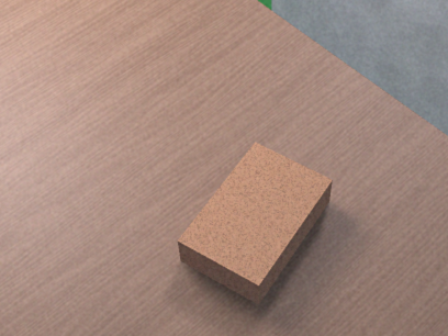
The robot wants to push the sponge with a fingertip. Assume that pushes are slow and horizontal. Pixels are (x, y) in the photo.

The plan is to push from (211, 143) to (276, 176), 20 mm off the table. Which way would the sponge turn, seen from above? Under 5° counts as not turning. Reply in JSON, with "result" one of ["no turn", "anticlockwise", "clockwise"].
{"result": "clockwise"}
